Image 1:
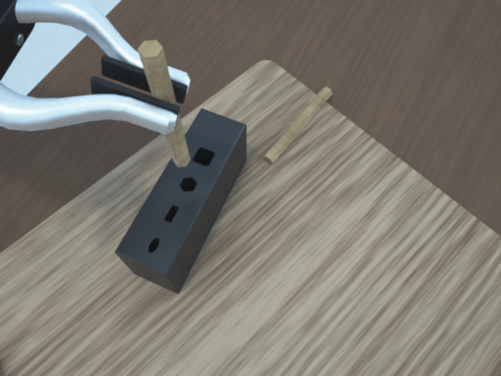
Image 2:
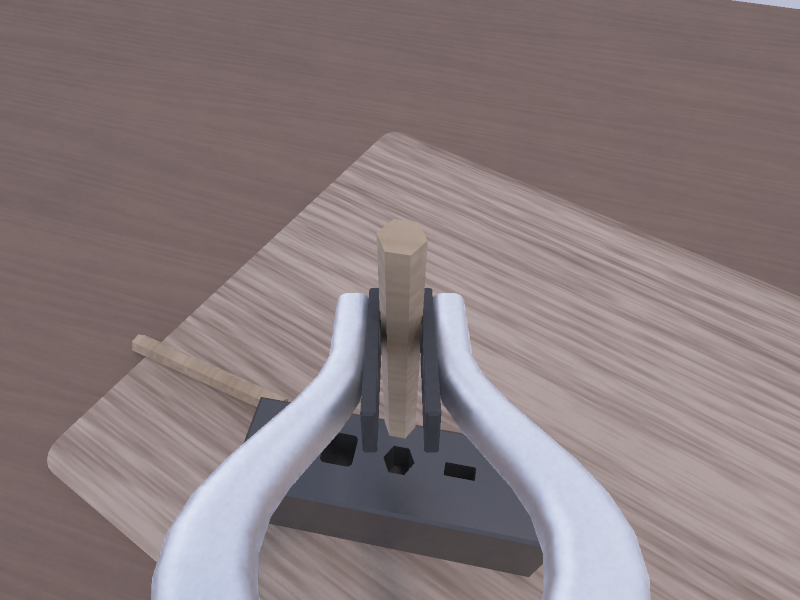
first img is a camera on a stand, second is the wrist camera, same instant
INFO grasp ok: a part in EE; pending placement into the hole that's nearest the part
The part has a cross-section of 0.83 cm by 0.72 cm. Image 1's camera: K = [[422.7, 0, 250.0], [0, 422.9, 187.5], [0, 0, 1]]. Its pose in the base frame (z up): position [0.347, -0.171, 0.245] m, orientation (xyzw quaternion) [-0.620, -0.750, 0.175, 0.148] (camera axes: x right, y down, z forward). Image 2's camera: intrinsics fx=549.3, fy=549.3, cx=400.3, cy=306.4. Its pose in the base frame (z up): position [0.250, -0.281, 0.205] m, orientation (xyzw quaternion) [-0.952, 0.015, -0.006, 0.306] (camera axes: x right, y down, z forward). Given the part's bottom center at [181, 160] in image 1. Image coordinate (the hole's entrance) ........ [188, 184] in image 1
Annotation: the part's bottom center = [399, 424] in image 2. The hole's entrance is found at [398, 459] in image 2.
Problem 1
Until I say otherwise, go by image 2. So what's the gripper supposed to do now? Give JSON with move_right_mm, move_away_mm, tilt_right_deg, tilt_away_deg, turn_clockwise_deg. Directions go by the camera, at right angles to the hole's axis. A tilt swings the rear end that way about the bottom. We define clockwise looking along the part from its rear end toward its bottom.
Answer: {"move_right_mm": -0.3, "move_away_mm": -0.2, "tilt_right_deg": 0, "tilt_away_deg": 0, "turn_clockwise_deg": 0}
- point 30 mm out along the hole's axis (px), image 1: [180, 155]
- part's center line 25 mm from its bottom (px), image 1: [173, 131]
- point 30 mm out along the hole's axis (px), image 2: [398, 418]
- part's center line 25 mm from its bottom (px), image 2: [400, 379]
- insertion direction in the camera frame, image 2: [0.00, 0.58, 0.81]
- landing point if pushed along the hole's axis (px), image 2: [399, 459]
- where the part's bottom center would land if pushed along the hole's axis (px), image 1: [188, 184]
